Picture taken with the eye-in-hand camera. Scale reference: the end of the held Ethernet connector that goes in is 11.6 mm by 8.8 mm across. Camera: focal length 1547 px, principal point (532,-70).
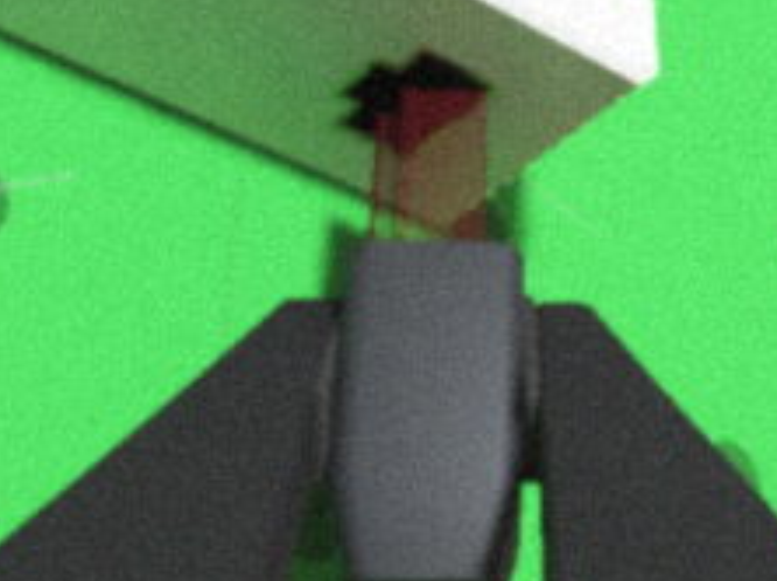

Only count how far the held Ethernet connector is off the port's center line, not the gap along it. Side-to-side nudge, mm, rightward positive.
-2.7 mm

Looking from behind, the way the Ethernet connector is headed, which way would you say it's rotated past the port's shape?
Counterclockwise.

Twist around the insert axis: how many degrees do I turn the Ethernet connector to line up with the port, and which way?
38°, clockwise
